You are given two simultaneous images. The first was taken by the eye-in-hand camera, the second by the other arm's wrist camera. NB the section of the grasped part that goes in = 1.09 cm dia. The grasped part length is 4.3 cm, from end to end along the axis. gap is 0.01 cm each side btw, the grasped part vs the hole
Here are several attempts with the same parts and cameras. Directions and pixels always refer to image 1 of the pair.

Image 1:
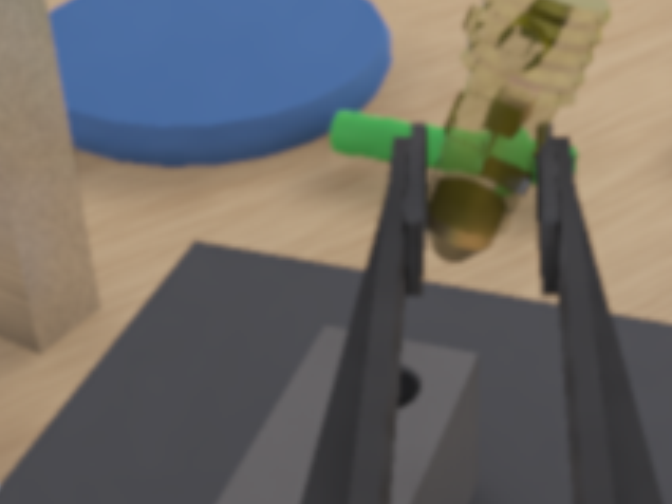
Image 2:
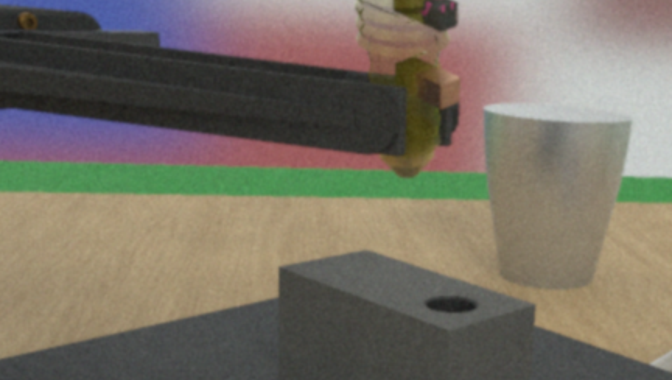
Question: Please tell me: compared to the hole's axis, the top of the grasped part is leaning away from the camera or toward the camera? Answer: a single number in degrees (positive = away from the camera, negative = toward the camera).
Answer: 8
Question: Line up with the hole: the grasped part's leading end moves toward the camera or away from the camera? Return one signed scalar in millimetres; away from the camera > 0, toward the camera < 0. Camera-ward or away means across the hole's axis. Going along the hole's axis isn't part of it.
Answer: 6
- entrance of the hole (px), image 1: (383, 386)

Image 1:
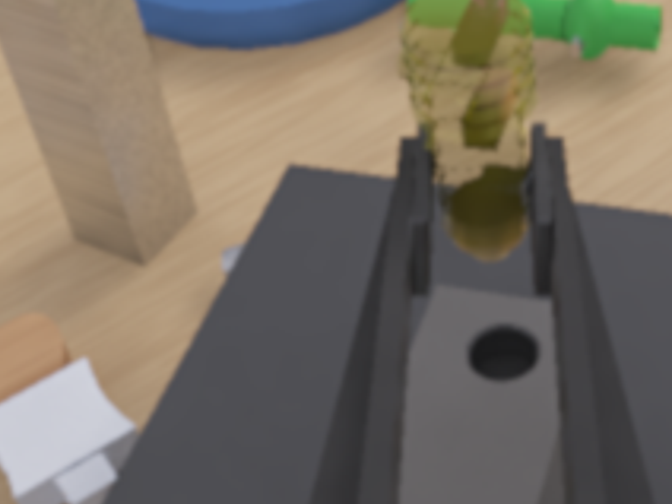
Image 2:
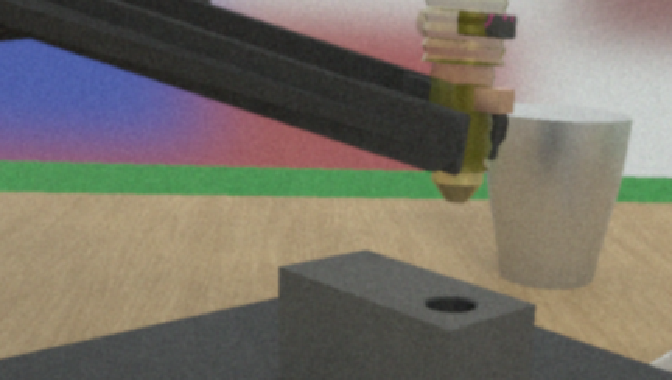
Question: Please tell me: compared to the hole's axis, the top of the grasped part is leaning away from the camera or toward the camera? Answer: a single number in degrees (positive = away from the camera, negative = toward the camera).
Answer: 0
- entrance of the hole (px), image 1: (503, 351)

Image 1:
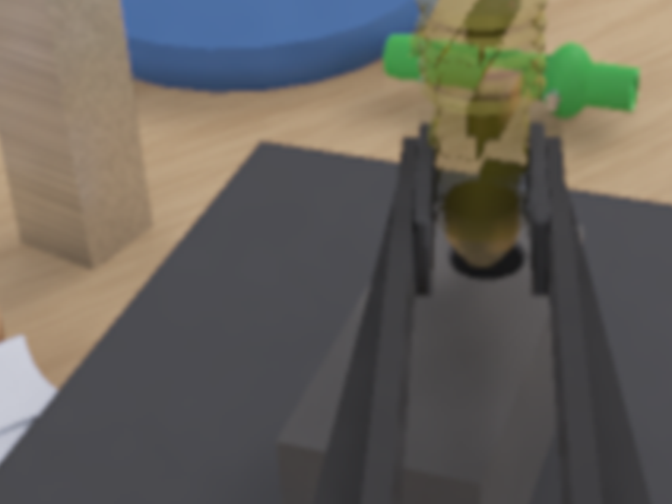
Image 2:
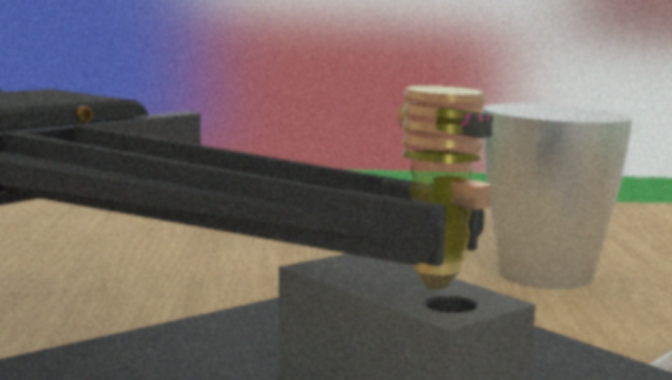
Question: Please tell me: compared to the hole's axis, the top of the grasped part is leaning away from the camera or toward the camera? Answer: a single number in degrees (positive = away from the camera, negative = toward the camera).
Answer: 0
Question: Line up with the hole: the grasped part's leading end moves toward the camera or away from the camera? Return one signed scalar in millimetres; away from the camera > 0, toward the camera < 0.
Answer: 4
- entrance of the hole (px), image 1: (487, 256)

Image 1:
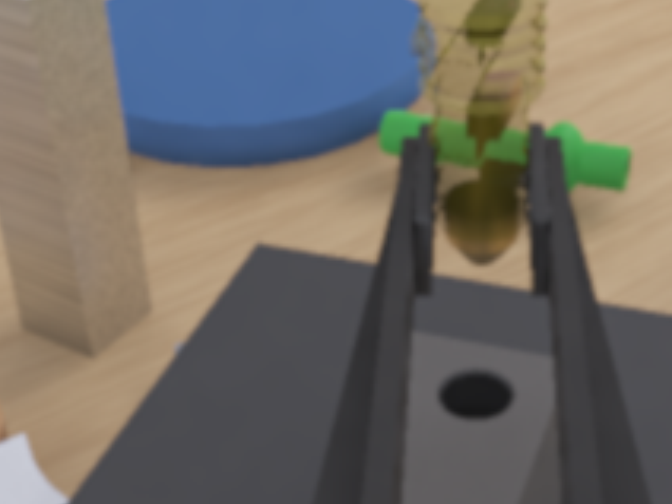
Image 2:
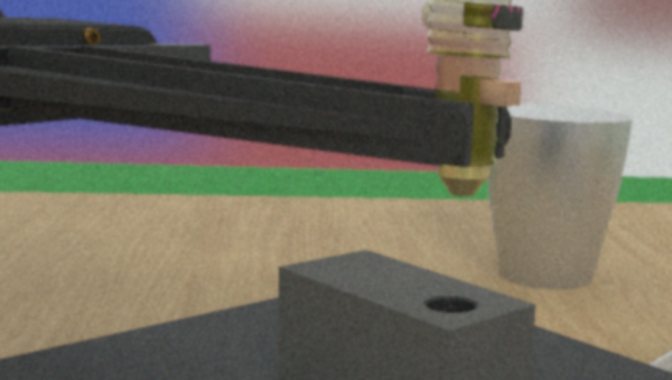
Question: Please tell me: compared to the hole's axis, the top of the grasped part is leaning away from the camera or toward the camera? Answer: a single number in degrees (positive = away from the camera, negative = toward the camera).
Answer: 0
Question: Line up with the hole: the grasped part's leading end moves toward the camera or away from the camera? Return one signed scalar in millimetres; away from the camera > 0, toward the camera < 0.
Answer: -2
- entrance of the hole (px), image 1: (475, 393)
